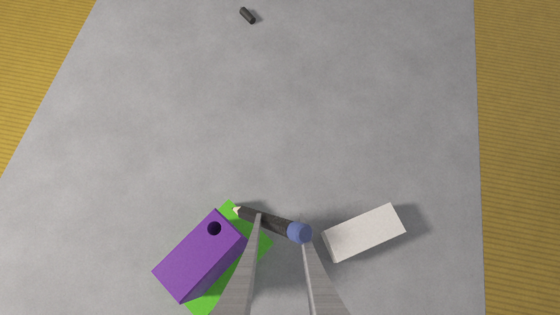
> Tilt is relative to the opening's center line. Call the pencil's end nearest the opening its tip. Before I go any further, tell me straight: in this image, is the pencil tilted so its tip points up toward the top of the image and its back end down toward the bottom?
Yes
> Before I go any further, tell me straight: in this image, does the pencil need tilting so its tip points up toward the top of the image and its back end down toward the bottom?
No
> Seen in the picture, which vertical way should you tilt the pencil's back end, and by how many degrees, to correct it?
Up, 16.1°
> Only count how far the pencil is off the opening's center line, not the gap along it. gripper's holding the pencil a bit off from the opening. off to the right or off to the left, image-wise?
to the right
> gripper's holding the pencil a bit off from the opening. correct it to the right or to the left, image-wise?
to the left
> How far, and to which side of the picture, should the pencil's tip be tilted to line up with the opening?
28.3° to the right
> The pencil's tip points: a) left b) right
a
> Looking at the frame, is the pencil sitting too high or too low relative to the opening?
Too high
